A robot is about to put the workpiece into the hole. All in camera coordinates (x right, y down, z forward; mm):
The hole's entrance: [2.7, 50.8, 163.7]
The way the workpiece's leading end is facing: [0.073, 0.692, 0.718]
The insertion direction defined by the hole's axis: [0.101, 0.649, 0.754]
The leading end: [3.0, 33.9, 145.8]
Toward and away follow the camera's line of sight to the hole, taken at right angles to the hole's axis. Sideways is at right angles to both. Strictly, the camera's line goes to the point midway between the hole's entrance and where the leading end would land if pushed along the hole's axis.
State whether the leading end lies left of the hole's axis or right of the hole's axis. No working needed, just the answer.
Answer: Right
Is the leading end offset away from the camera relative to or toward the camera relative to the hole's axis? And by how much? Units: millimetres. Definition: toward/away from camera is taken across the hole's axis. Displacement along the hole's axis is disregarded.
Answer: 0.6 mm away
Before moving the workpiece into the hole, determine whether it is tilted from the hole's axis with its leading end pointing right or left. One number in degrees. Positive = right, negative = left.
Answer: -2
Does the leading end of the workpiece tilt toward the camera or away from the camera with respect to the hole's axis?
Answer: Toward
